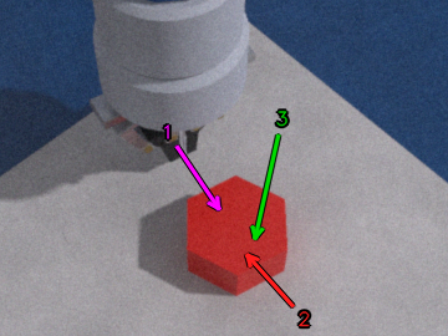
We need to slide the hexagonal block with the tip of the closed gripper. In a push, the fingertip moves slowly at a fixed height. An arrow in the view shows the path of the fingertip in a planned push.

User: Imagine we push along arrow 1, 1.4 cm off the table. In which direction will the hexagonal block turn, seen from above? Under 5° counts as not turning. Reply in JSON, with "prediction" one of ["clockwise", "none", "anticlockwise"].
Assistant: {"prediction": "none"}
